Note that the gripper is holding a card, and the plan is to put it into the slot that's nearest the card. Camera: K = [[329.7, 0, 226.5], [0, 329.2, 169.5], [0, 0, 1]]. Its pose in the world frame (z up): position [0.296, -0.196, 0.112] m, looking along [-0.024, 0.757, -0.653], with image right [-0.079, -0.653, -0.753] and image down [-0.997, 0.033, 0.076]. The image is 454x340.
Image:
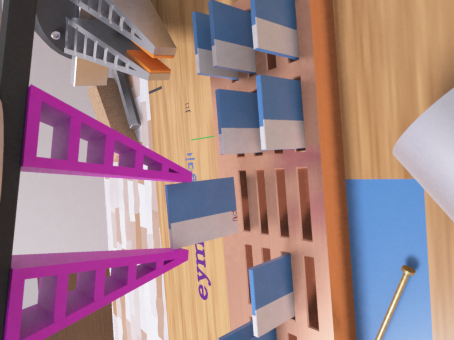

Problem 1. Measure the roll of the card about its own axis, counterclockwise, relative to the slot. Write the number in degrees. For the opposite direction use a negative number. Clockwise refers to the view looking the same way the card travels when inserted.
1
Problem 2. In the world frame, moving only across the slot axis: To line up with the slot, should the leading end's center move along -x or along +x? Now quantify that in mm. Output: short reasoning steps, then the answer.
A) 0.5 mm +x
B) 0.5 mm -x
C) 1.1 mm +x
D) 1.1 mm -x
Move down in the image ≈ -0.7 mm, along [-0.99, -0.17, 0.00]
Move farther from the camera ≈ -2.2 mm, along [-0.17, 0.99, 0.00]
x: -0.7 × -0.99 + -2.2 × -0.17 = 1.1 mm
=> C
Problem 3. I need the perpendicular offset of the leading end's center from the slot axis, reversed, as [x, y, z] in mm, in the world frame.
[1.1, -2.0, 0.0]
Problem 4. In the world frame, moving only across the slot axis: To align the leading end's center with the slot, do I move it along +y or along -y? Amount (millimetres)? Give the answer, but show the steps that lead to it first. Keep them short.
Move down in the image ≈ -0.7 mm, along [-0.99, -0.17, 0.00]
Move farther from the camera ≈ -2.2 mm, along [-0.17, 0.99, 0.00]
y: -0.7 × -0.17 + -2.2 × 0.99 = -2.1 mm
=> 2.1 mm -y
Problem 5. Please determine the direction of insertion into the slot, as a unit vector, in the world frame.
[0.00, 0.00, -1.00]
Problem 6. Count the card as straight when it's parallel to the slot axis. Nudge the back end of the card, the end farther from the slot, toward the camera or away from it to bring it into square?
Toward the camera
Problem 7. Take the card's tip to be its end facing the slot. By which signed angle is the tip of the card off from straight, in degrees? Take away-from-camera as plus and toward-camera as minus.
-2°
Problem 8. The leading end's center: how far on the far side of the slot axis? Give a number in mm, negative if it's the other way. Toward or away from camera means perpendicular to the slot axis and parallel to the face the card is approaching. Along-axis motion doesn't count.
2.2
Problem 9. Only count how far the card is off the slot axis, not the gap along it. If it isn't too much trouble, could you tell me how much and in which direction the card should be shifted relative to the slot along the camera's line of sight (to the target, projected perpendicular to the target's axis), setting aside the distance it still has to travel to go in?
2.2 mm toward the camera
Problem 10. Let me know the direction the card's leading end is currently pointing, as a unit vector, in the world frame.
[0.00, -0.04, -1.00]
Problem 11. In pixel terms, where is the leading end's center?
(234, 204)
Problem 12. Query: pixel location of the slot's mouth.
(244, 201)
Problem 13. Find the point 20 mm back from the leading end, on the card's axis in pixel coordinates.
(195, 212)
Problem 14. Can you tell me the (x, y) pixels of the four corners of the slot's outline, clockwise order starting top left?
(238, 171), (245, 170), (249, 231), (243, 230)
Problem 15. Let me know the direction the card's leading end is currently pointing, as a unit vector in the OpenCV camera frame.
[0.78, -0.08, 0.62]
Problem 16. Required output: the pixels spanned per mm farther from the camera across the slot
1.6
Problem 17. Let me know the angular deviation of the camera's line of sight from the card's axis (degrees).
51
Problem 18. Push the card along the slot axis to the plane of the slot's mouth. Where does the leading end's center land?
(241, 203)
